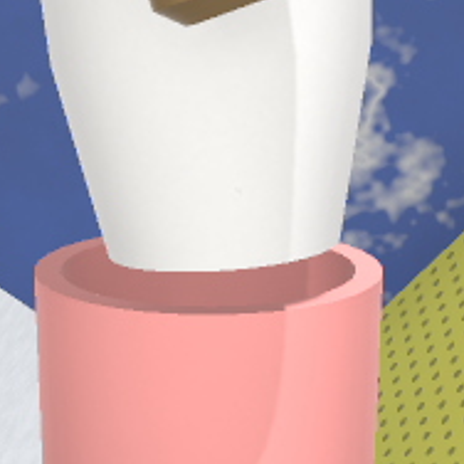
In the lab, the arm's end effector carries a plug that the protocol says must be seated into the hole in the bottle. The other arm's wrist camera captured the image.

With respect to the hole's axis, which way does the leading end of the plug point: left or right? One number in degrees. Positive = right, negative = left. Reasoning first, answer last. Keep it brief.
Leading end at [223, 245]
10 mm back along its center line: [216, 142]
If it were straight, that would be at [224, 143]
The difference has a component of 7.6 px left
At about 10.43 px/mm, that's 7.6 / 10.43 = 0.7 mm
Its back end leans asin(0.7 / 10) = 4° that way, so its leading end points right
=> 4
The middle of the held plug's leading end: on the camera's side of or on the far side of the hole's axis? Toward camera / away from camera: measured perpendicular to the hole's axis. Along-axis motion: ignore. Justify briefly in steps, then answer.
Leading end at [223, 245], hole at [208, 266]
Gap along the axis ≈ 3.8 mm
Pushed straight in, it lands at [223, 283]
Its miss has a component of 16.7 px towards the camera
Scale that way ≈ 2.5 px/mm
Offset = 16.7 / 2.5 = 6.7 mm
=> Camera's side
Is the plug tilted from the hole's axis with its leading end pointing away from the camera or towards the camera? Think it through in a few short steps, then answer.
Leading end at [223, 245]
10 mm back along its center line: [216, 142]
If it were straight, that would be at [224, 143]
The difference has a component of 0.7 px away from the camera
At about 1.8 px/mm, that's 0.7 / 1.8 = 0.4 mm
Its back end leans asin(0.4 / 10) = 2° that way, so its leading end points towards the camera
=> Towards
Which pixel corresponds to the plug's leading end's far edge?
[223, 224]
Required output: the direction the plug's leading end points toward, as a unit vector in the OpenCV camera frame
[0.07, 0.94, 0.34]
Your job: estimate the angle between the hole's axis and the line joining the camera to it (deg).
76 degrees
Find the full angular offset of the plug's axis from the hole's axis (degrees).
5 degrees
